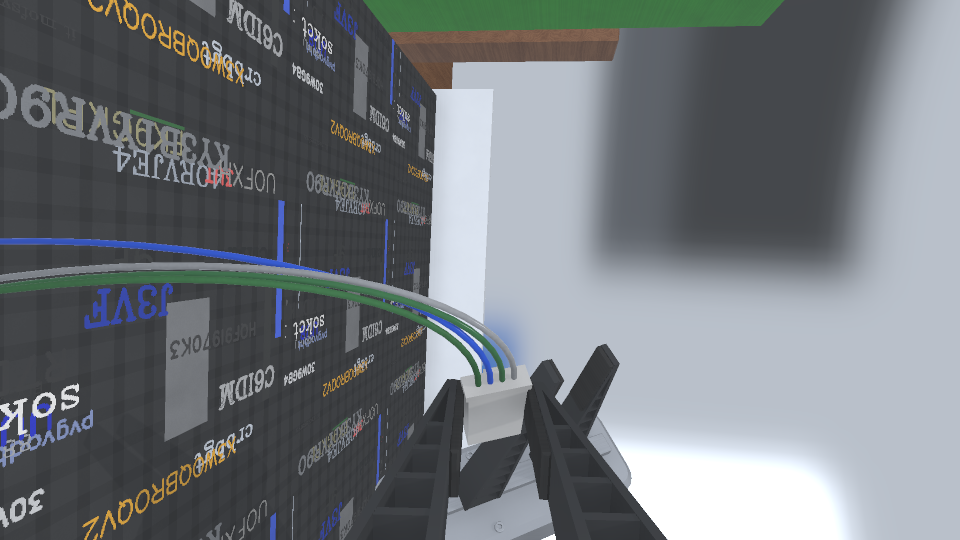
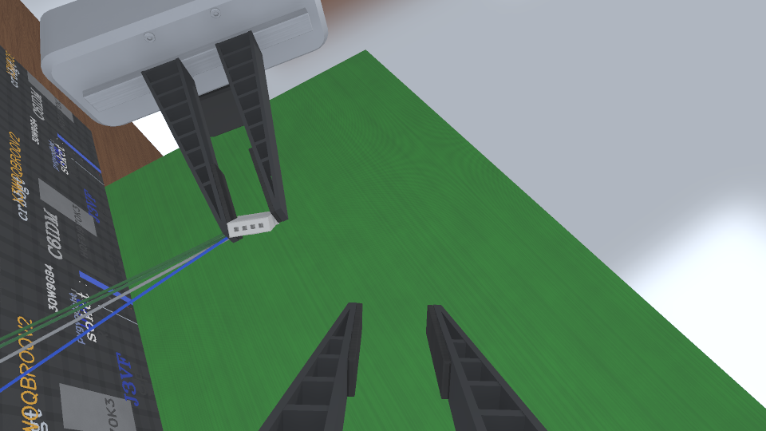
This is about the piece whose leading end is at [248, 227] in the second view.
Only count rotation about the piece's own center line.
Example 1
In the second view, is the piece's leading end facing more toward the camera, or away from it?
toward

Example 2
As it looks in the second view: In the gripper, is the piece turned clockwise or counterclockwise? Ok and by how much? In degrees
clockwise, 15°

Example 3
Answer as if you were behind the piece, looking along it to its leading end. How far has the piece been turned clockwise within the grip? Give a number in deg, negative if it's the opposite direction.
-15

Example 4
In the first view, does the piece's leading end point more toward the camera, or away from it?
away

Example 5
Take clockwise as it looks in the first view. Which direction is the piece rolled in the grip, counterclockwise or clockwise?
counterclockwise
